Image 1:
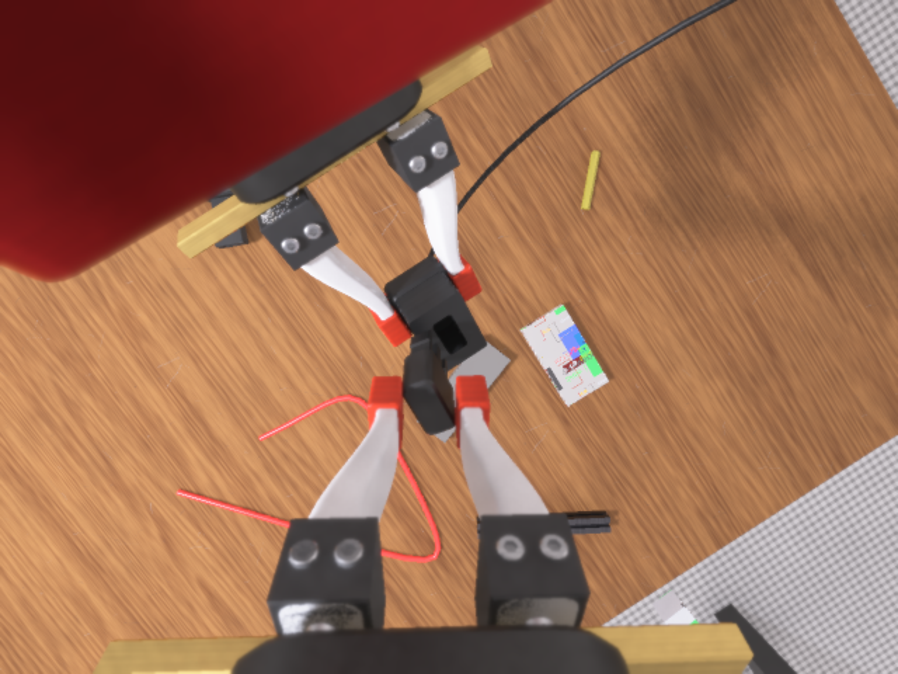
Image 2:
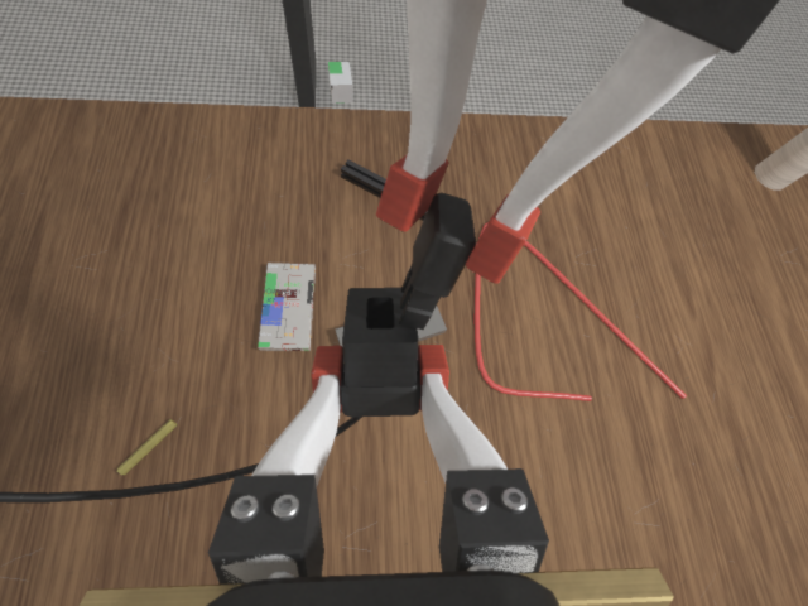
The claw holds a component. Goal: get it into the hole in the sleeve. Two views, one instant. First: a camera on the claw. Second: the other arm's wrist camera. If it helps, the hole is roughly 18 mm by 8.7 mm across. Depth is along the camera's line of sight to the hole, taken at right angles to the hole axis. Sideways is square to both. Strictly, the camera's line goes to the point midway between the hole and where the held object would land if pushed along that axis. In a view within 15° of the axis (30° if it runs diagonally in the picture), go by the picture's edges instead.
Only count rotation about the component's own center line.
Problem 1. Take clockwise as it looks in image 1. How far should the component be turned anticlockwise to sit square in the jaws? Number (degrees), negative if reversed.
-24

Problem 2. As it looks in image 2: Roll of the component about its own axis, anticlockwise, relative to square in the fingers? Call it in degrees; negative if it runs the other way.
24

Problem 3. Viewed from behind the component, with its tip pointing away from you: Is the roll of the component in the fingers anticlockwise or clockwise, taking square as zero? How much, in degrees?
24° anticlockwise

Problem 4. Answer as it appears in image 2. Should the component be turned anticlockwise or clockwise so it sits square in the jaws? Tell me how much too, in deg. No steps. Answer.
24° clockwise
